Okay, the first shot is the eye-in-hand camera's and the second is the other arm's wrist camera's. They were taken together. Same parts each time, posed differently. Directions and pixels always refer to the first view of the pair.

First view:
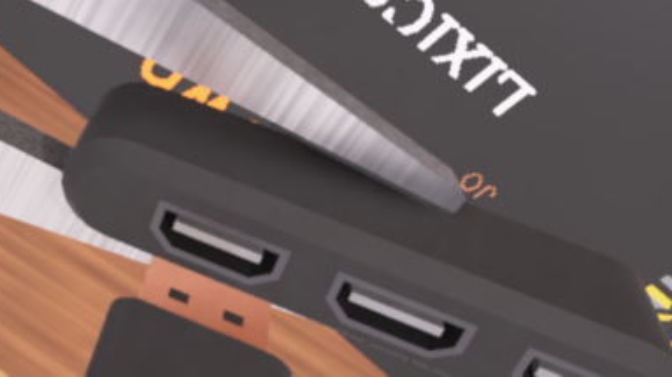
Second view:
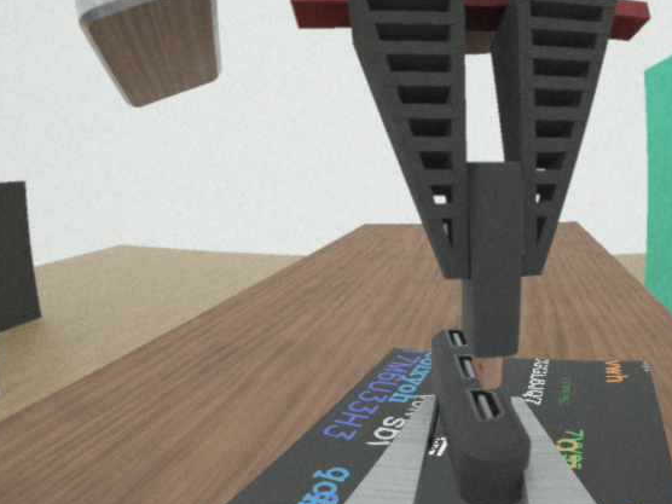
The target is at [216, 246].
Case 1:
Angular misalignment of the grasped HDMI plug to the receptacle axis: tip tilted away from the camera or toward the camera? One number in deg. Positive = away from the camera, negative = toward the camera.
0

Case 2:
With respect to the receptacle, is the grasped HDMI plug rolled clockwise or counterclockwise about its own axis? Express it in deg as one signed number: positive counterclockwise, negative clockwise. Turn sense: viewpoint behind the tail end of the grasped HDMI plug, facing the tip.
0

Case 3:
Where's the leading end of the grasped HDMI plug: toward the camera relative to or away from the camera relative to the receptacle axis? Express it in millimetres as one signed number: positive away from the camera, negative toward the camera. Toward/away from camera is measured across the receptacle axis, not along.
0.0
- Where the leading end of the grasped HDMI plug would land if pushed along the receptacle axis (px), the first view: [216, 246]

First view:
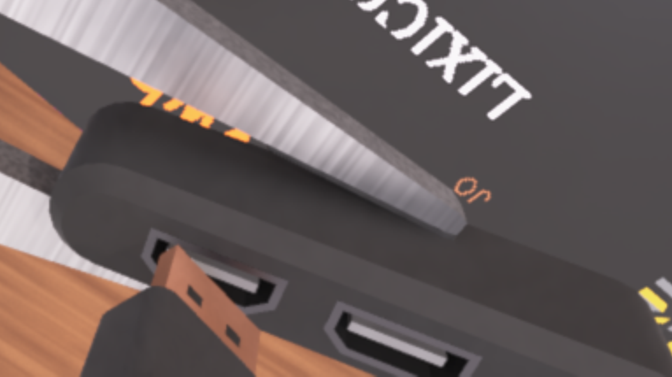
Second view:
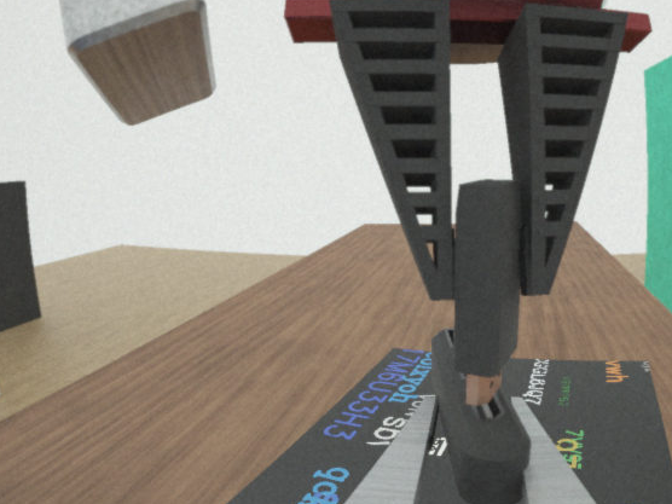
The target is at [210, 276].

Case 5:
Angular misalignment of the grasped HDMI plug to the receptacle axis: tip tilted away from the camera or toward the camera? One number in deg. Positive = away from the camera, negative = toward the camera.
0

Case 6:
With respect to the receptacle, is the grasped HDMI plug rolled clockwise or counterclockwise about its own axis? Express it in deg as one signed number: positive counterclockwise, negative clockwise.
-30

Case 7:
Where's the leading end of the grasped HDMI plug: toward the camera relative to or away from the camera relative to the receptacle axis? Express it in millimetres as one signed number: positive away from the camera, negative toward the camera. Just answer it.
-0.2
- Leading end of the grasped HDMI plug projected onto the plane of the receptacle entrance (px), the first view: [209, 274]

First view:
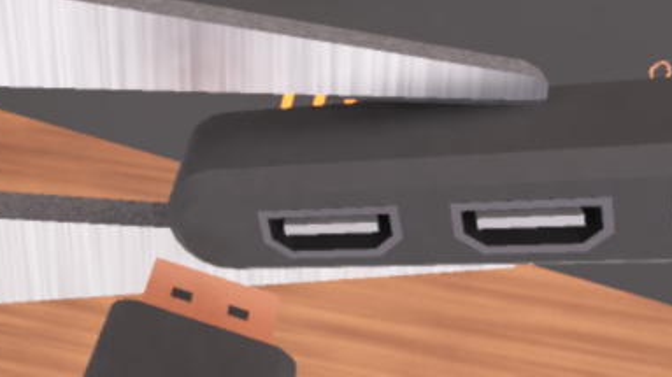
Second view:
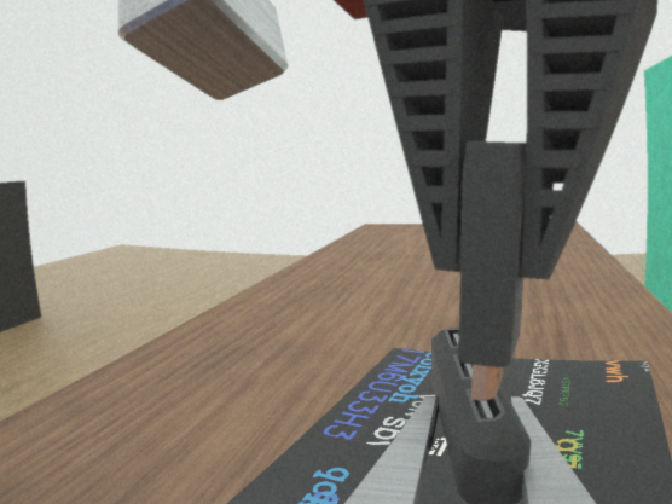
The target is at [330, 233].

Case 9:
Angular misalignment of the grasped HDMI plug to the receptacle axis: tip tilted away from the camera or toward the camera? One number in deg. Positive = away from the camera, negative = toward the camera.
-1

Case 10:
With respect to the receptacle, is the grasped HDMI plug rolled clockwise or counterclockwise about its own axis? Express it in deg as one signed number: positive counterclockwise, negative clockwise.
-22

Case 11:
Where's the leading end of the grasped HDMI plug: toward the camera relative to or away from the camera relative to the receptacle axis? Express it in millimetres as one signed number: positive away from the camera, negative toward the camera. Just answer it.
1.2
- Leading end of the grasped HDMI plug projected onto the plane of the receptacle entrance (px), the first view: [227, 221]

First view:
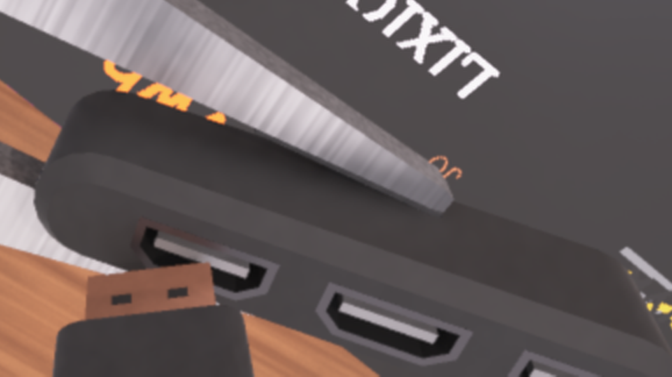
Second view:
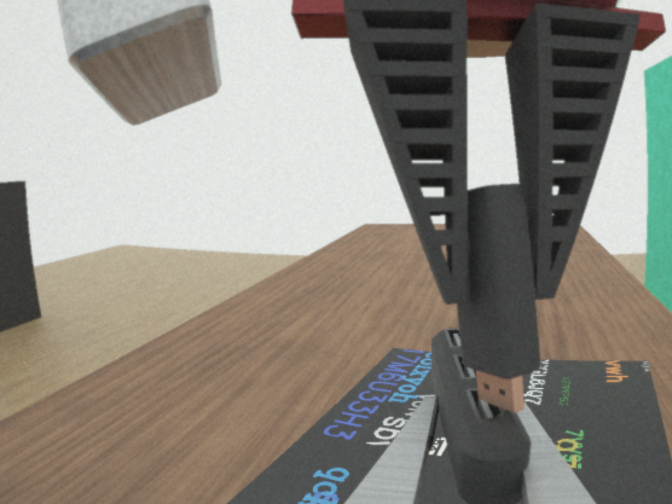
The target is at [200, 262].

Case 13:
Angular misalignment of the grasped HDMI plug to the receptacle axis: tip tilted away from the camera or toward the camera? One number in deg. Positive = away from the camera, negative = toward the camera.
3

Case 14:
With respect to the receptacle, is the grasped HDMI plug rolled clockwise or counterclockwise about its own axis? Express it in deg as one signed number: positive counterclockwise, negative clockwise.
23

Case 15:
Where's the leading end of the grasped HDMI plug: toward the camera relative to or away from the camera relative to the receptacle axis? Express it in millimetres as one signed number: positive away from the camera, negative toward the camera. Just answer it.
2.4
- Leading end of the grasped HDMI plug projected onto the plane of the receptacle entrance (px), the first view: [154, 268]
